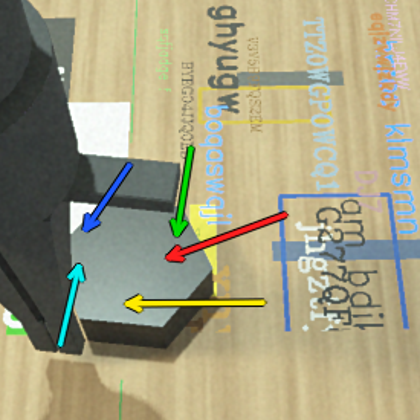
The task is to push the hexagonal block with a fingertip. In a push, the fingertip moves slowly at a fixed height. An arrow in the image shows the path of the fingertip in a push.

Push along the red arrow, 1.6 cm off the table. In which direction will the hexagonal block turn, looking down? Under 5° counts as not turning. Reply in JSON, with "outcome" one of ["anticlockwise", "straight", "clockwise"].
{"outcome": "straight"}
